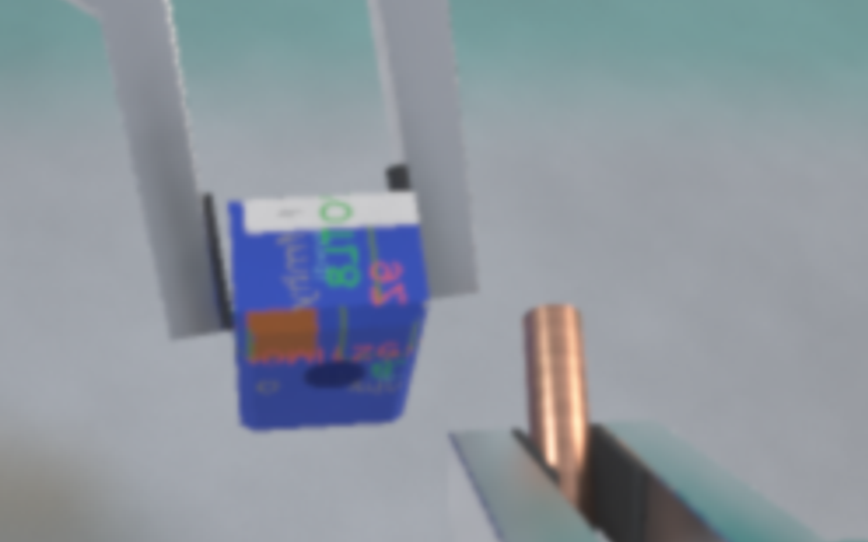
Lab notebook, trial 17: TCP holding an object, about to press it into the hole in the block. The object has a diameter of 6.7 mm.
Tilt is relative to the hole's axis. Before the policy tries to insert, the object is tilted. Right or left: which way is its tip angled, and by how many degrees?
Right, 6 degrees

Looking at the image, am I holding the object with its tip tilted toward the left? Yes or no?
No

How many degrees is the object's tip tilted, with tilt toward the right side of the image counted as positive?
6°

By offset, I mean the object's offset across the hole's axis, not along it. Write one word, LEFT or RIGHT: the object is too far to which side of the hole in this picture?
RIGHT

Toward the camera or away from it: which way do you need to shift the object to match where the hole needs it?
Away

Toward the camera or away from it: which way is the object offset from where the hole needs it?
Toward
